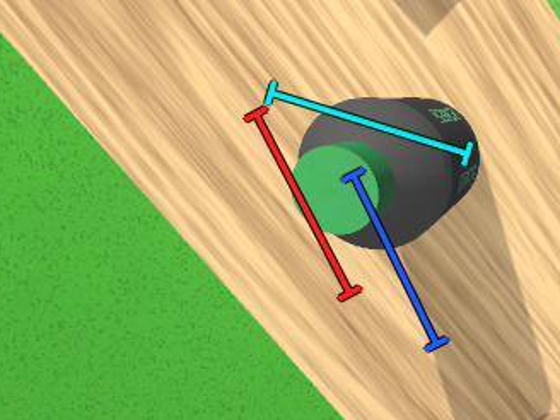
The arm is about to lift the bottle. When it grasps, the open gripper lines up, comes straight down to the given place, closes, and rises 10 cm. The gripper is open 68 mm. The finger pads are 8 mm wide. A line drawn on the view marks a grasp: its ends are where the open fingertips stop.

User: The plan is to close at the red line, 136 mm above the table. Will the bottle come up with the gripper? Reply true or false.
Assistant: false
